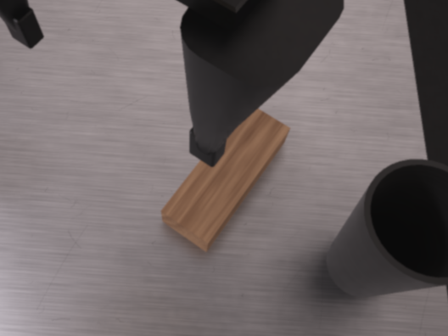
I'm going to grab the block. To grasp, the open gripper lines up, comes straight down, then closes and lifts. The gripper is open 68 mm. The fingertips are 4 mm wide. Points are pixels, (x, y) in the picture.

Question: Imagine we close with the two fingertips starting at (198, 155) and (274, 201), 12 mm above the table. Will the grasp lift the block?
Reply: Yes.
